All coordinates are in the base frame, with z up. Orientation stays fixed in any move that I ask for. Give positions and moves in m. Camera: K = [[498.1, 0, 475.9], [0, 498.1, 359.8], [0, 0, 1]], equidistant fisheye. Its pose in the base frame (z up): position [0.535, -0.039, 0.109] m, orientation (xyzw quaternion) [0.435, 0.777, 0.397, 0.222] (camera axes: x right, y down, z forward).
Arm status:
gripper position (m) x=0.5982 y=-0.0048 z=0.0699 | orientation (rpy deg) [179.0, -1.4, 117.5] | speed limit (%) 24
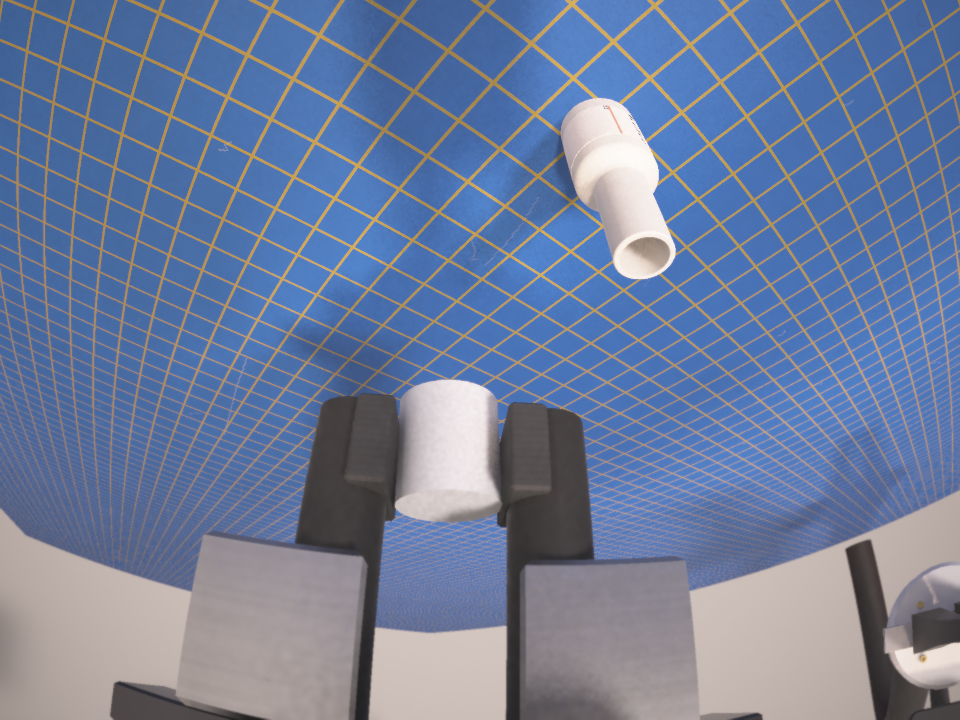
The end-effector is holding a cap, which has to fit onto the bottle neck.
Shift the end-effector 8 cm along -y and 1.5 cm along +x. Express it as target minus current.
x=0.0150 y=-0.0800 z=0.0000
